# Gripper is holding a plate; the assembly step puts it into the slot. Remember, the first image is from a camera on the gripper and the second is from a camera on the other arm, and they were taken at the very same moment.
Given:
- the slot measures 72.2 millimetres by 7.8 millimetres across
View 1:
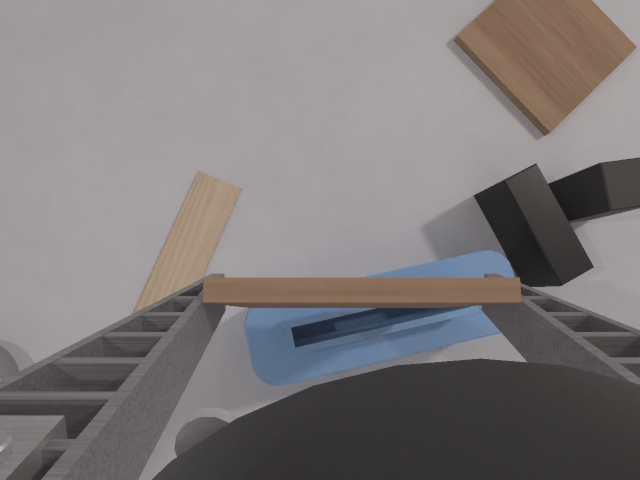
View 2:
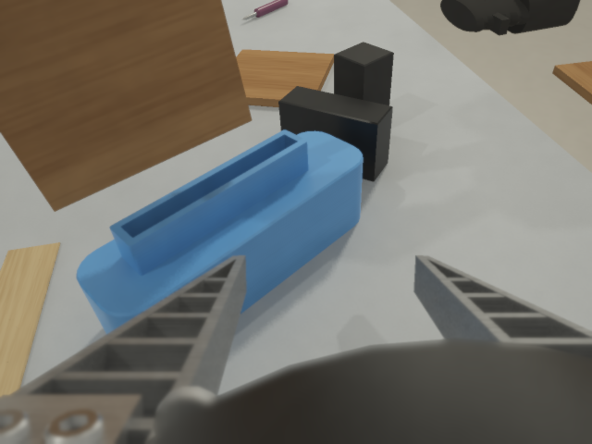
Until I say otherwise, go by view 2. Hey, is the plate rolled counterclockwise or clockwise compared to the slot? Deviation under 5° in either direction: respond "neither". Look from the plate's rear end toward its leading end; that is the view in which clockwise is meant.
Clockwise

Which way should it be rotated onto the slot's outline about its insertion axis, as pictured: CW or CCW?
CCW

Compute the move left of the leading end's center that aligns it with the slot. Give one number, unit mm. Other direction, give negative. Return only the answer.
-18

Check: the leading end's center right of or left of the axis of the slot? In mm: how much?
18 mm left
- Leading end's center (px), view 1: (345, 300)
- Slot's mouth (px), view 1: (383, 316)
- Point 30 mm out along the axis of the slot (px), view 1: (403, 320)
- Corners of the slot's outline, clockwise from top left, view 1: (290, 327), (466, 287), (471, 306), (295, 347)
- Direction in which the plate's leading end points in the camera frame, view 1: [0.00, 0.15, 0.99]
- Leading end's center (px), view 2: (157, 159)
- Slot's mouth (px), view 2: (217, 180)
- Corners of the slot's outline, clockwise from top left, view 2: (120, 226), (284, 134), (298, 141), (132, 238)
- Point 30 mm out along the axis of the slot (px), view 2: (201, 102)
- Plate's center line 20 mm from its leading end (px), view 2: (133, 106)
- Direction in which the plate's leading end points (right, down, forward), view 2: [0.16, 0.72, 0.68]
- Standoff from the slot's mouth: 12 mm
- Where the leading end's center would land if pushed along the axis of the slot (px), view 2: (165, 188)
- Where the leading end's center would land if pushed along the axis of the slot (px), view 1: (340, 300)

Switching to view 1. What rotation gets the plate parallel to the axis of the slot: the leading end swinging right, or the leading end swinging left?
Left

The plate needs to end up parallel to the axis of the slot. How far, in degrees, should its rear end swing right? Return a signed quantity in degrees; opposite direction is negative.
6

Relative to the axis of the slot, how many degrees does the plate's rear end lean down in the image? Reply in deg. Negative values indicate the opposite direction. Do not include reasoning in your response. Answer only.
-2

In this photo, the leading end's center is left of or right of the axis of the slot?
Left

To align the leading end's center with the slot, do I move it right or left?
Right
